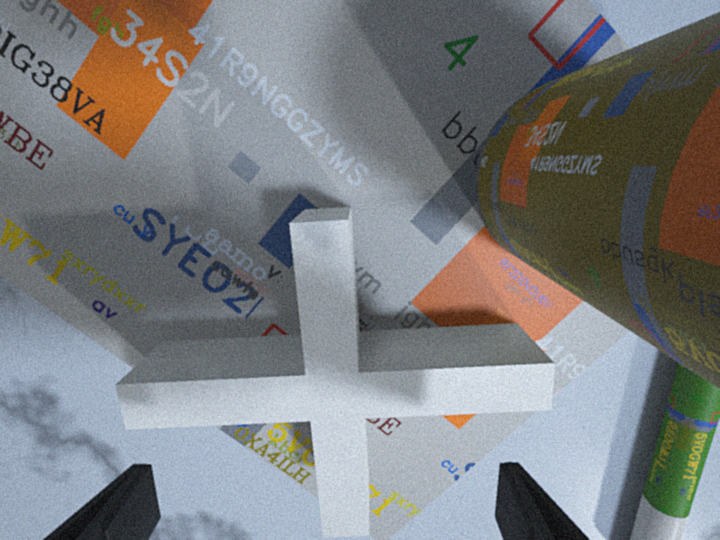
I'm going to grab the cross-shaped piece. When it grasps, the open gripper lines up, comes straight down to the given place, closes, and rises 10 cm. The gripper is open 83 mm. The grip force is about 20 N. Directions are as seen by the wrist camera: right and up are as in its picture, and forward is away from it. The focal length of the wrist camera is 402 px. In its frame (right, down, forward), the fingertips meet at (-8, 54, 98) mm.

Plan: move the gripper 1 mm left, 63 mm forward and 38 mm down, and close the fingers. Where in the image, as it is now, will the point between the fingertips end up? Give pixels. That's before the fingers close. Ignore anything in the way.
(335, 498)

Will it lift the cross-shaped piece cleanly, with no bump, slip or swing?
Yes

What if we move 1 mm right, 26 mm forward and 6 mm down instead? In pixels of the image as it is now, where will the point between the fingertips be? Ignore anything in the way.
(337, 464)

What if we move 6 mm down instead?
(325, 514)

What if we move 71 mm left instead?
(36, 490)

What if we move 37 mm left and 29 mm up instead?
(173, 371)

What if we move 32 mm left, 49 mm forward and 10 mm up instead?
(248, 390)

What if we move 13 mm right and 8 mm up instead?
(379, 457)
